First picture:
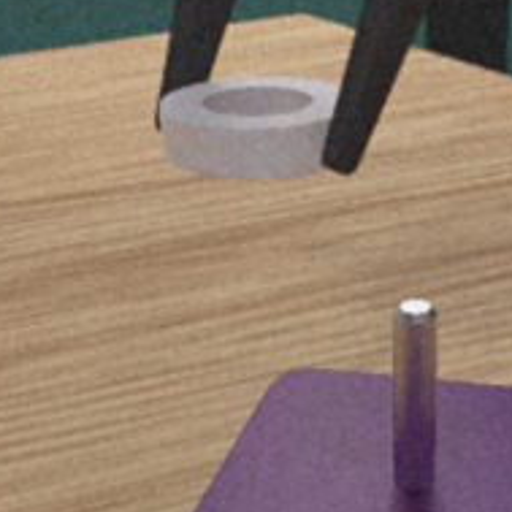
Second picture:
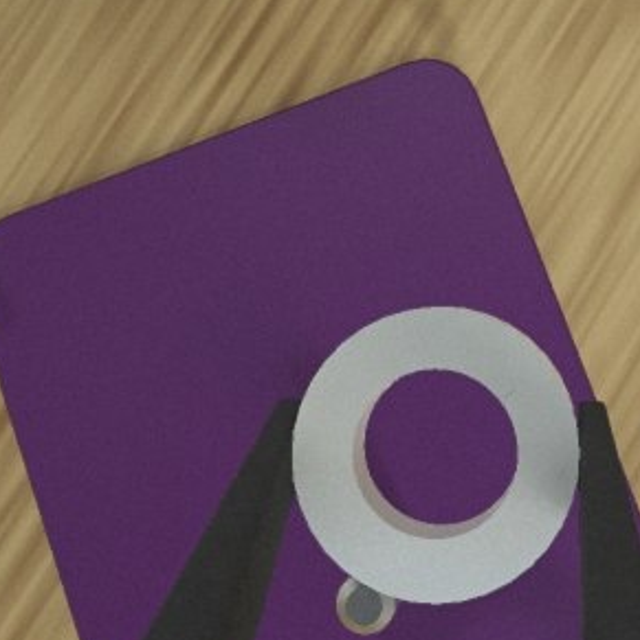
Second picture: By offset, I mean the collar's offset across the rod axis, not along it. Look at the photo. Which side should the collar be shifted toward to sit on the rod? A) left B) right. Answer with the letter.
A
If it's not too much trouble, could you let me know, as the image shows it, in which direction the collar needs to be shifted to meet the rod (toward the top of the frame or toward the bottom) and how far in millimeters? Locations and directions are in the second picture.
Toward the bottom of the frame, 23.8 mm
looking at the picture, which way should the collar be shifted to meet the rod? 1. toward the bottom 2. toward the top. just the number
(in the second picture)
1
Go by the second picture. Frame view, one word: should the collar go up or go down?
down
